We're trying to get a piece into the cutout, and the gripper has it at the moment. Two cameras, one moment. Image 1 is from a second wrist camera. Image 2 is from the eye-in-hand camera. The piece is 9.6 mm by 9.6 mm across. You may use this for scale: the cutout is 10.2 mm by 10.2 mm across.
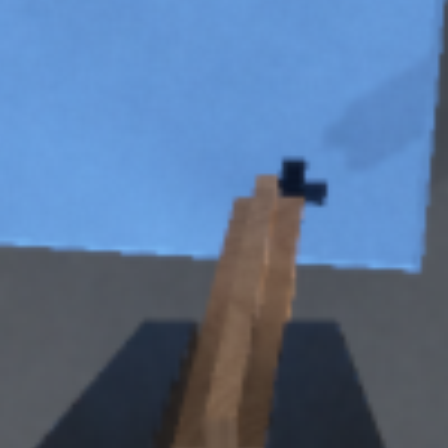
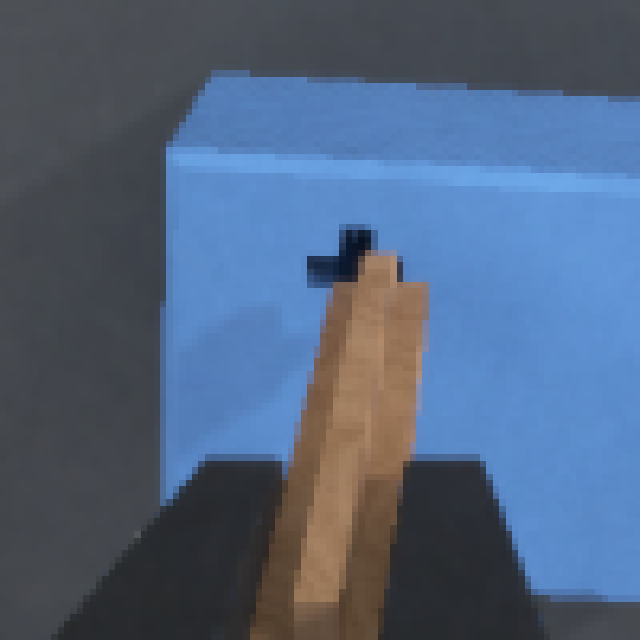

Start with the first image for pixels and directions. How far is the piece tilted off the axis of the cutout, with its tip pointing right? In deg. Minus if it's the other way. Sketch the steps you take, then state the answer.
Tip at (268, 206)
50 mm back along its center line: (242, 351)
If it were straight, that would be at (243, 351)
The difference has a component of 1.0 px left
At about 8.8 px/mm, that's 1.0 / 8.8 = 0.1 mm
Its rear end leans asin(0.1 / 50) = 0° that way
=> 0

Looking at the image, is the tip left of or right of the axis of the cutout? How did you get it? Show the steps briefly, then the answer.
Tip at (268, 206), cutout at (292, 191)
Gap along the axis ≈ 6.8 mm
Pushed straight in, it lands at (271, 191)
Its miss has a component of 20.8 px left
Scale that way ≈ 6.65 px/mm
Offset = 20.8 / 6.65 = 3.1 mm
=> Left

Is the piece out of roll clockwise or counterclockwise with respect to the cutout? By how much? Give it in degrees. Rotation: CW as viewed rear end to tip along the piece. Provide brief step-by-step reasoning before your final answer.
Across its tip, its midline runs from (235, 206) to (301, 206)
Matched to the cutout, that would run from (235, 204) to (301, 208)
So it's rolled about 4° counterclockwise
=> 4 degrees counterclockwise
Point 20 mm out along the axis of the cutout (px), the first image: (285, 238)
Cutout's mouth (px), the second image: (354, 274)
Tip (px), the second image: (380, 296)
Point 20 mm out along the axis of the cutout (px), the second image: (339, 340)
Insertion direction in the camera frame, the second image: [0.00, -0.37, 0.93]
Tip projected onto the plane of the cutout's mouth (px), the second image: (384, 275)
